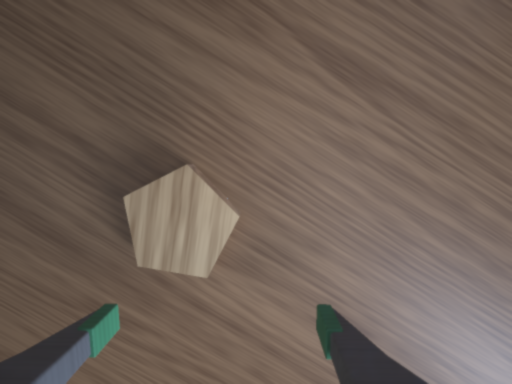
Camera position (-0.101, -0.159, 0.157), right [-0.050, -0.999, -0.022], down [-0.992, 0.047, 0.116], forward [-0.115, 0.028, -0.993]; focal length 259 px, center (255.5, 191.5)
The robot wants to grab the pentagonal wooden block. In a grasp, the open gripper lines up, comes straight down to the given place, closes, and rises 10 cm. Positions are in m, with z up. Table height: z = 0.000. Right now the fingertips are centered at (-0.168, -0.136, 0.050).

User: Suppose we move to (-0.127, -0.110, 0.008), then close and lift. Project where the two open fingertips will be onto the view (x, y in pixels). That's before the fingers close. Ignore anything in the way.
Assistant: (106, 210) and (253, 210)

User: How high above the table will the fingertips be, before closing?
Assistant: 0.008 m

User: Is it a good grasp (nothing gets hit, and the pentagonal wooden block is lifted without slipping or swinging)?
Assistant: Yes.
